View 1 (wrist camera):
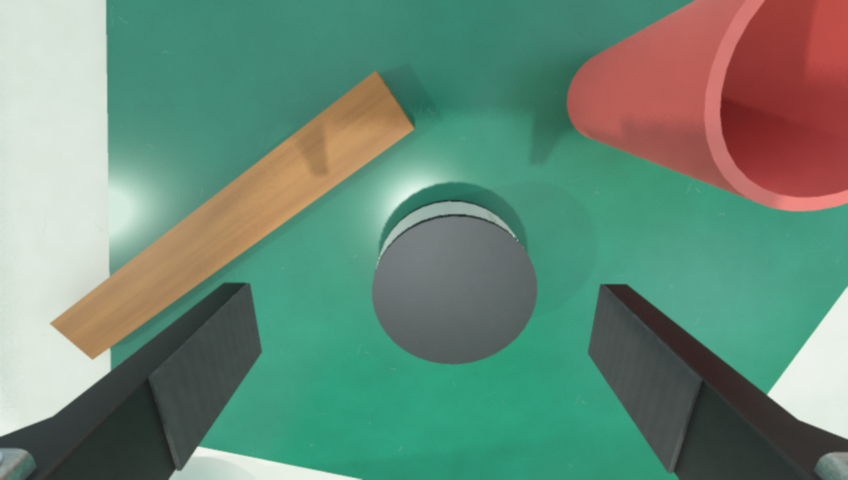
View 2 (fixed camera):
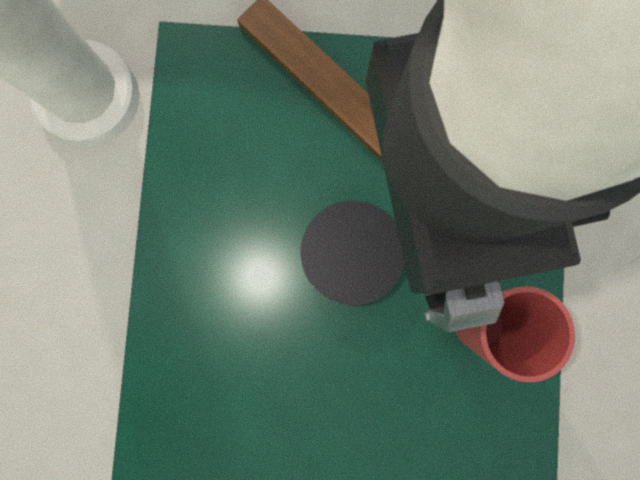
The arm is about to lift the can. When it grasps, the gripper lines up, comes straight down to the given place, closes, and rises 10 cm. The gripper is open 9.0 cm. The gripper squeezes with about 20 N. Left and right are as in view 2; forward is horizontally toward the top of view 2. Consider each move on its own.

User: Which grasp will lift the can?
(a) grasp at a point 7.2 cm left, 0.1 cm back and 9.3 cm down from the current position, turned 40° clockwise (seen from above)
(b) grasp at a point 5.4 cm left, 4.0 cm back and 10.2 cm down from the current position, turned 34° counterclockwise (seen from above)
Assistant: (b)
